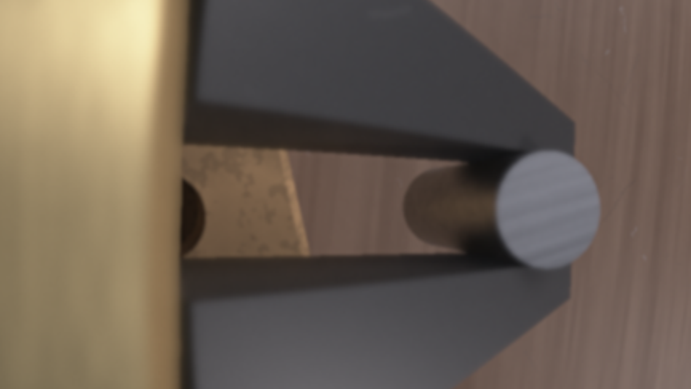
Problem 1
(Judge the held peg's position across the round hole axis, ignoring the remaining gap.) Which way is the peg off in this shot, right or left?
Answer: It's off to the right.
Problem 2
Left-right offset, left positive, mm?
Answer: -44.0 mm
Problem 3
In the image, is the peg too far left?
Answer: No
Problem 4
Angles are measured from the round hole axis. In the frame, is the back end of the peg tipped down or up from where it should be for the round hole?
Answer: up
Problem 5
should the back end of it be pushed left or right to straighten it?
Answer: right
